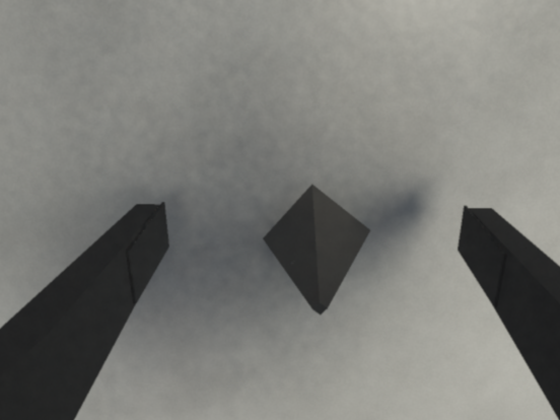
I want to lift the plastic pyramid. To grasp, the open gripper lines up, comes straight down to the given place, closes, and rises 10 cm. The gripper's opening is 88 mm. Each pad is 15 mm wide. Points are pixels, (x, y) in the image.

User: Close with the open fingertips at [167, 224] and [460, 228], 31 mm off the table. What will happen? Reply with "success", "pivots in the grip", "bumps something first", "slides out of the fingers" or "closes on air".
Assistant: closes on air
